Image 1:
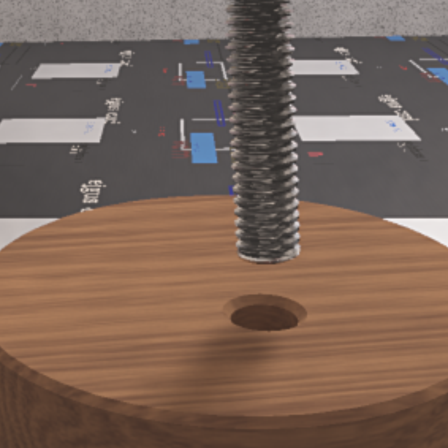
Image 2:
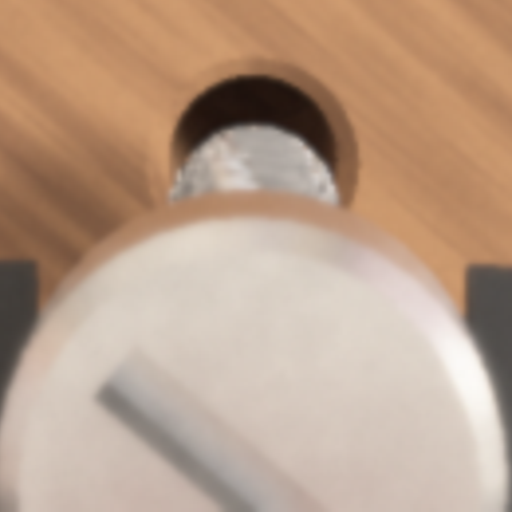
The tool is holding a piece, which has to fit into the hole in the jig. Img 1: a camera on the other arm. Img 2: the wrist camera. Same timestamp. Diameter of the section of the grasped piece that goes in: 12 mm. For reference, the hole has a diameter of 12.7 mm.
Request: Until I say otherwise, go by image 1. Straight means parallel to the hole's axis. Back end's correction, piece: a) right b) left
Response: a
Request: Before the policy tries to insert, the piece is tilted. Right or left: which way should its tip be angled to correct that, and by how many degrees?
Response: Left, 4 degrees
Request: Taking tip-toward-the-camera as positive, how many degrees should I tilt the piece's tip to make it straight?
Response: -3 degrees
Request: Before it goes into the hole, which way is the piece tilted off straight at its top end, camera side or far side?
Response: Far side
